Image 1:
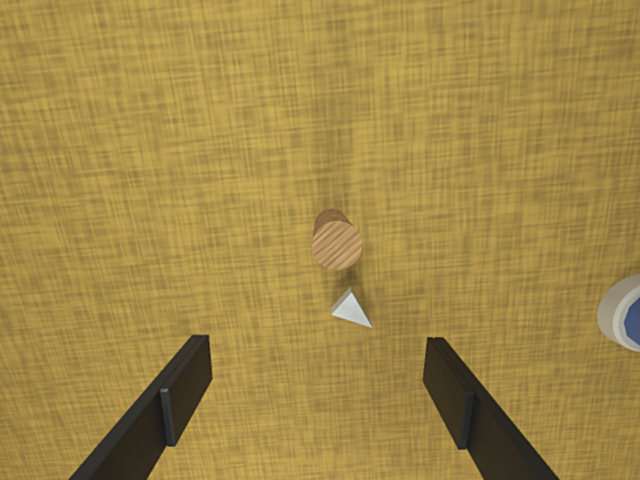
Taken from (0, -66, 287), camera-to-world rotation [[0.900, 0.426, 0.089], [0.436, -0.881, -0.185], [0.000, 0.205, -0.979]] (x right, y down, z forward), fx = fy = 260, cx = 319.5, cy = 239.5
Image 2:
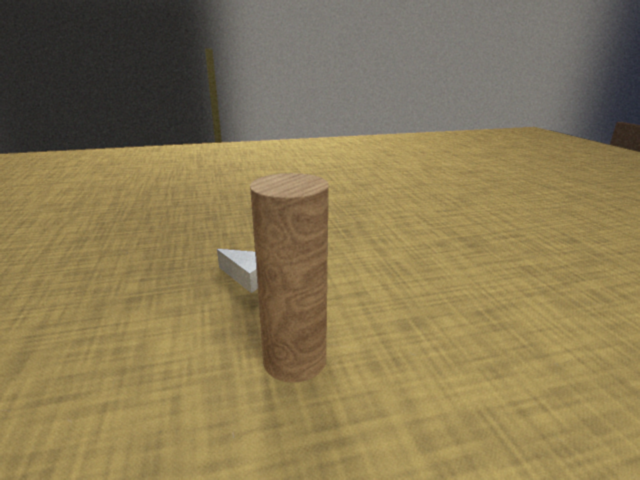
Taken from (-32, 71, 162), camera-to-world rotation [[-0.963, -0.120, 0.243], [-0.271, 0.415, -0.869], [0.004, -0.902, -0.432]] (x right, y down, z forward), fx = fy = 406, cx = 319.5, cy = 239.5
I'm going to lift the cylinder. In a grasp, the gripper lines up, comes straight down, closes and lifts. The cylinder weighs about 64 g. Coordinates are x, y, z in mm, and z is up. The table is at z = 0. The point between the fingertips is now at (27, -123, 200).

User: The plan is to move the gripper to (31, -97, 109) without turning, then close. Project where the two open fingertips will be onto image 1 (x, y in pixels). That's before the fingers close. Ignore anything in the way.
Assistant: (282, 244) and (396, 245)

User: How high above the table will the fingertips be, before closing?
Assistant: 109 mm

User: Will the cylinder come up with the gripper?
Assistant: No
